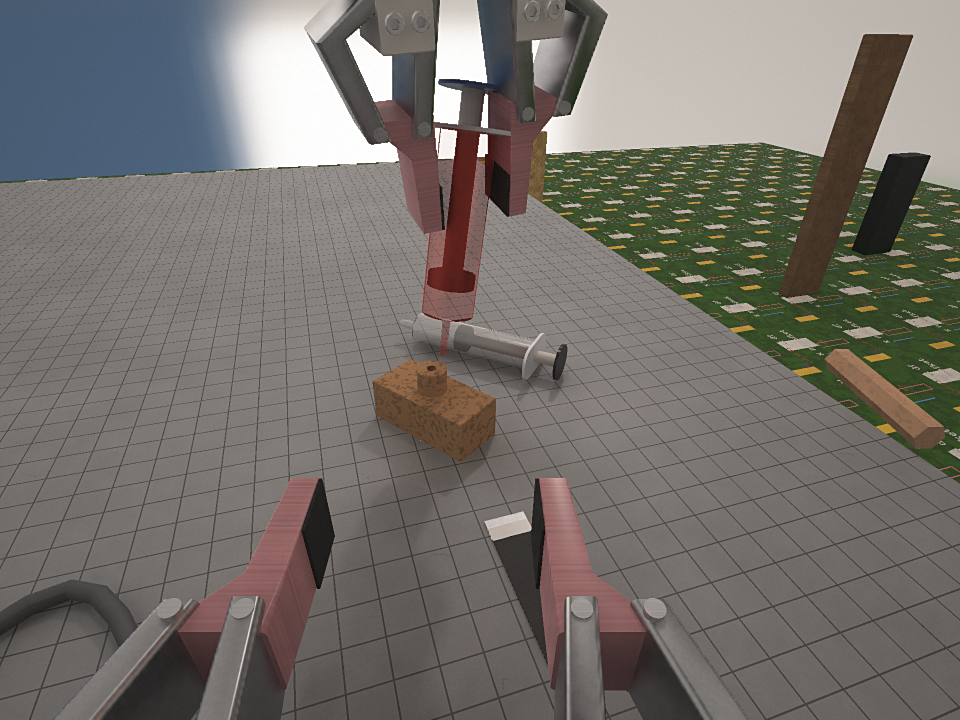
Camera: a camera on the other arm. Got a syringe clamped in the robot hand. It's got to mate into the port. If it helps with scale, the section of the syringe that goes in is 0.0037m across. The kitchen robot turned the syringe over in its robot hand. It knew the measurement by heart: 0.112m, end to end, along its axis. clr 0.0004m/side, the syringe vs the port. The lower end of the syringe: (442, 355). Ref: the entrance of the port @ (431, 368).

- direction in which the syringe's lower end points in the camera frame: [-0.13, 0.92, 0.36]
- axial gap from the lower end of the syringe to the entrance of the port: 5.5 mm
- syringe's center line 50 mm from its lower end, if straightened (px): (439, 251)
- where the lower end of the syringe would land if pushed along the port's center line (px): (442, 365)

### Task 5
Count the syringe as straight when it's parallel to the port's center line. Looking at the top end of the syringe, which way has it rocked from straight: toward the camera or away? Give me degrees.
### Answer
Away from the camera, 10°

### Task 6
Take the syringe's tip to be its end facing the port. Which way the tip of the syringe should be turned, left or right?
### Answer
It should be turned to the right.

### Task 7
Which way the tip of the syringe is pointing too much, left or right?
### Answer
It points too much to the left.

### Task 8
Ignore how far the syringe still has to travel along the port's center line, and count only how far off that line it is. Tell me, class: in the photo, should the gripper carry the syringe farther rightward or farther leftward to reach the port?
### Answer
It should carry it farther leftward.

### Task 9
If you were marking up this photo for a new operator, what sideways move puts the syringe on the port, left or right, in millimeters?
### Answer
Left, 5.3 mm

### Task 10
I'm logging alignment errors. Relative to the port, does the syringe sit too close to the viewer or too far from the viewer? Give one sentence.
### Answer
It sits too far from the viewer.

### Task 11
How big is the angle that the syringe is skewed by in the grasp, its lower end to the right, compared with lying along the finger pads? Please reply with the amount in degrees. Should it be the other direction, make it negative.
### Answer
-15
